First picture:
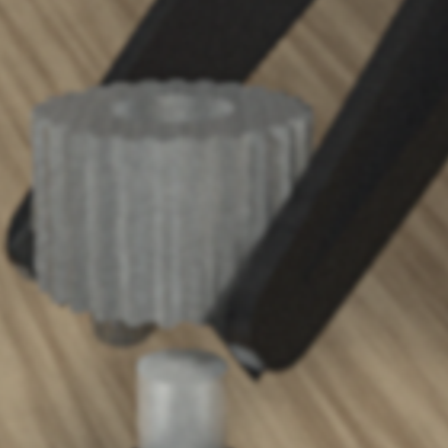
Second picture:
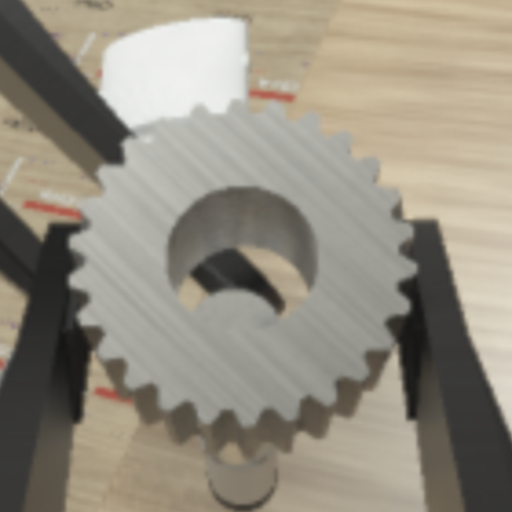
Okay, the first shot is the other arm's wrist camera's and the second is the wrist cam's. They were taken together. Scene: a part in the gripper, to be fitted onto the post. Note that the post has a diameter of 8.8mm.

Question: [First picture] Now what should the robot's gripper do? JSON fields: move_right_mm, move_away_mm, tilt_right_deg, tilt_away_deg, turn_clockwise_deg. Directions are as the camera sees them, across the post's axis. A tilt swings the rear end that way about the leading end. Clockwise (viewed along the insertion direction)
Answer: {"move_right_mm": 0.8, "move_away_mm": -0.6, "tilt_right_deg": 0, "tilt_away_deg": 0, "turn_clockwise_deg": 0}

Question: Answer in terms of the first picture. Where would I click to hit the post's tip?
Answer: [182, 365]

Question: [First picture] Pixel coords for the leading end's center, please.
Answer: [173, 276]

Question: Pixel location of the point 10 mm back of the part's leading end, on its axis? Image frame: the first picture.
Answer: [172, 174]

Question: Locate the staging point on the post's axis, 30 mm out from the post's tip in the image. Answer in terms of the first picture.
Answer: [179, 58]

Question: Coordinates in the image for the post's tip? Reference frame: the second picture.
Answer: [233, 336]

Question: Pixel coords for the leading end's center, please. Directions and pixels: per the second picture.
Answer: [244, 310]

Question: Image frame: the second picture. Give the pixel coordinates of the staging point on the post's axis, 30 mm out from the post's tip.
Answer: [227, 240]

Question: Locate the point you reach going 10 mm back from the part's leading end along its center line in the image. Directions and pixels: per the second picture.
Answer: [242, 279]

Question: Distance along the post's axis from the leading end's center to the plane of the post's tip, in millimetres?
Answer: 9.0 mm

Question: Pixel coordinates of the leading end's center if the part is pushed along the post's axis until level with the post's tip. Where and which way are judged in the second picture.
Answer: [244, 334]

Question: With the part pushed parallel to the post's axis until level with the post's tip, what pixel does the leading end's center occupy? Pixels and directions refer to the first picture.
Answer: [174, 363]

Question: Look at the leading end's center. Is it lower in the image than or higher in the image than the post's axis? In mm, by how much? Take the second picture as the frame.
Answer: 0.2 mm higher
